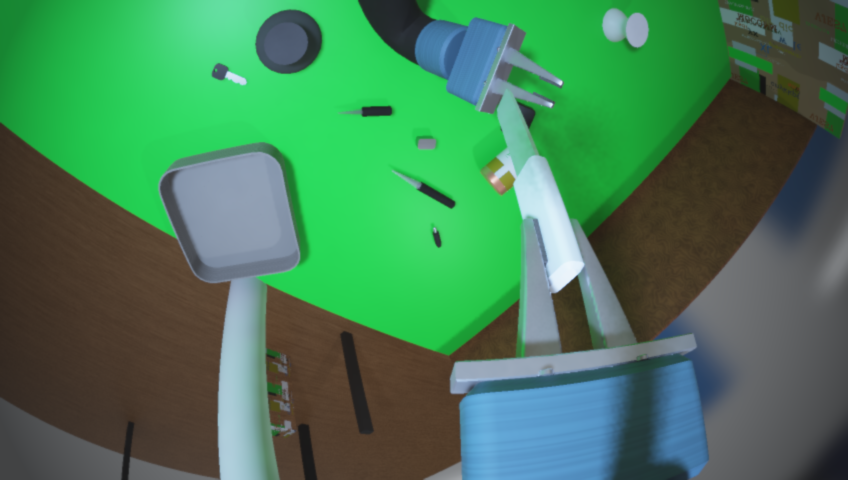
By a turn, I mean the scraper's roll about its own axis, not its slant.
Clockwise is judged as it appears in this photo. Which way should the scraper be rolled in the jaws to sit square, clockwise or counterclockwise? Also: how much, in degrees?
15° counterclockwise
